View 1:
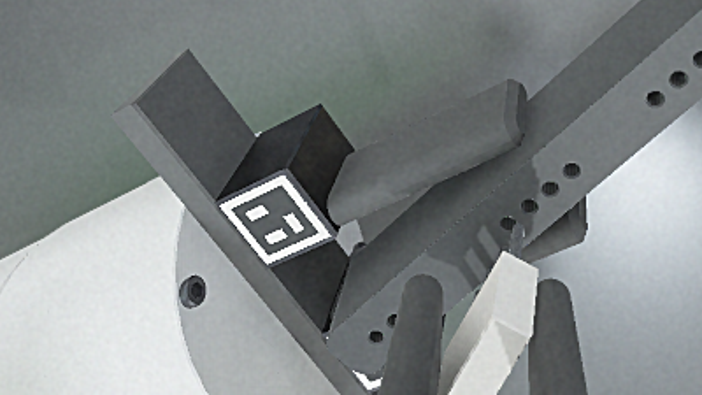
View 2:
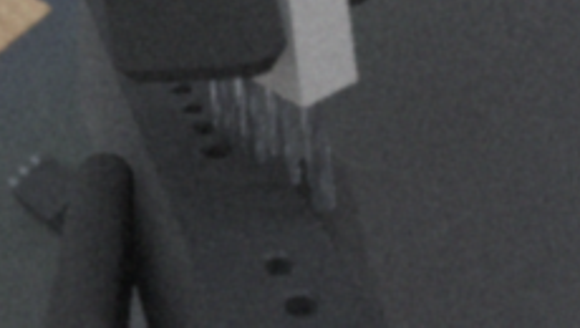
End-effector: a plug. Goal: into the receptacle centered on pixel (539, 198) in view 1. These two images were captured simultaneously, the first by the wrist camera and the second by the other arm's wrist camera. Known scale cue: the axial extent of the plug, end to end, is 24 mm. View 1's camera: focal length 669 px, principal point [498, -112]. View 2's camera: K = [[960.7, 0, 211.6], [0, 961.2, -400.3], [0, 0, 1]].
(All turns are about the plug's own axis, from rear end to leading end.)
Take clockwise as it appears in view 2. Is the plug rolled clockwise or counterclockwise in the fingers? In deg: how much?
Clockwise, 24 degrees
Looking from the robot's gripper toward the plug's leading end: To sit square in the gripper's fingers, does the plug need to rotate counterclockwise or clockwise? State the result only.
Counterclockwise
